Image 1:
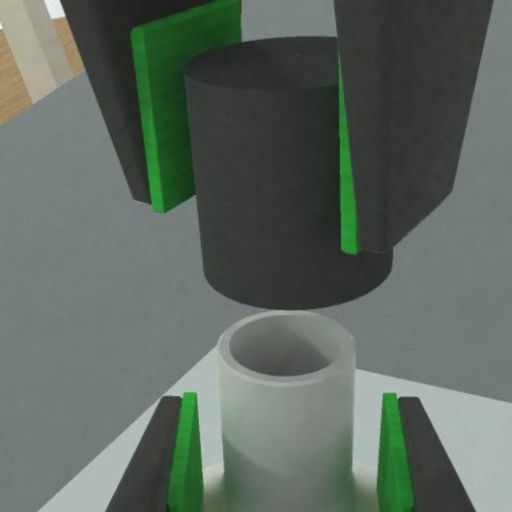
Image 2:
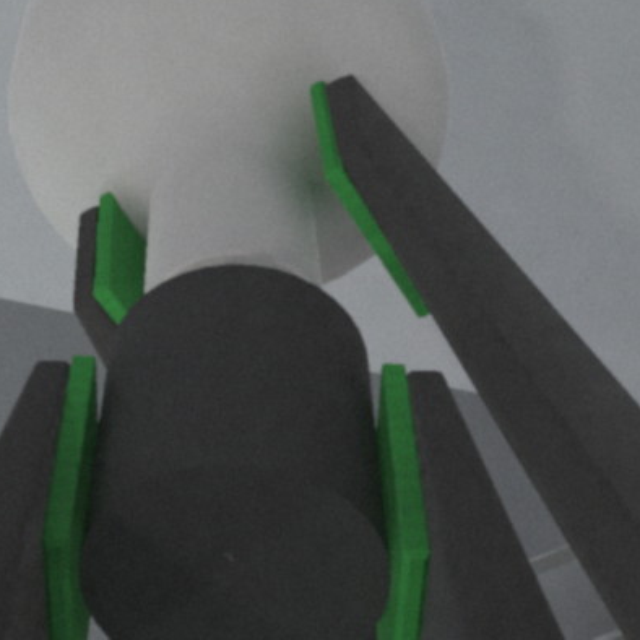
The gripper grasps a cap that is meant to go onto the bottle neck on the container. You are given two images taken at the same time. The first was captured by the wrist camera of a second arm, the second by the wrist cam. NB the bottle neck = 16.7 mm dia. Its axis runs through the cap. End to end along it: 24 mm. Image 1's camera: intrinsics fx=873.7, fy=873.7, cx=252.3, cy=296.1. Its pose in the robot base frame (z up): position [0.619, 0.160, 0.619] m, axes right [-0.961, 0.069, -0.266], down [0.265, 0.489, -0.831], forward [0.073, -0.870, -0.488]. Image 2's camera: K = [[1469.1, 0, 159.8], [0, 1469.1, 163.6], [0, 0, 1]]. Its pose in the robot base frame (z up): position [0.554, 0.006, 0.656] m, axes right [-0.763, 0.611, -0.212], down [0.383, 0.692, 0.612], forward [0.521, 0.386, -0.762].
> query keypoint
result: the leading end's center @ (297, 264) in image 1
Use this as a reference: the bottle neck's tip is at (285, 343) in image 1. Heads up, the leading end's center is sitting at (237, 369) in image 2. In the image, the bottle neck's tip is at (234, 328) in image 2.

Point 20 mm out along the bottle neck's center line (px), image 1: (283, 187)
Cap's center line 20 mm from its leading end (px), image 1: (290, 95)
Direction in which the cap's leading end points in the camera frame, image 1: [0.06, 0.88, 0.48]
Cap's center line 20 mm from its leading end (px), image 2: (234, 543)
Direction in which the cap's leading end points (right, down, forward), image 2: [0.06, -0.51, 0.86]
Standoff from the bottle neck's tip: 9.4 mm
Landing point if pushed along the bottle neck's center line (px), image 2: (235, 303)
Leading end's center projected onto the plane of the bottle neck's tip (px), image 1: (297, 333)

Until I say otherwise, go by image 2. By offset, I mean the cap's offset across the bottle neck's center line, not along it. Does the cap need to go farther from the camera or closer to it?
Farther from the camera, by 2.7 mm.

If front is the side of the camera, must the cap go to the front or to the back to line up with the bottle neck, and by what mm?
To the back, 2.7 mm.

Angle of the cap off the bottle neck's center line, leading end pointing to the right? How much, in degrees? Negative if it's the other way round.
2

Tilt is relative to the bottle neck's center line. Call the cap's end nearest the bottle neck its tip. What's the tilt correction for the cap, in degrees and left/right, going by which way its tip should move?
2° left

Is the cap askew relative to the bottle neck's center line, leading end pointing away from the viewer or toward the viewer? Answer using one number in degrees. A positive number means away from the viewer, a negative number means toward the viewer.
0

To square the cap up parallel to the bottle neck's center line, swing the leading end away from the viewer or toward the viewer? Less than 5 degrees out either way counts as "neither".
neither
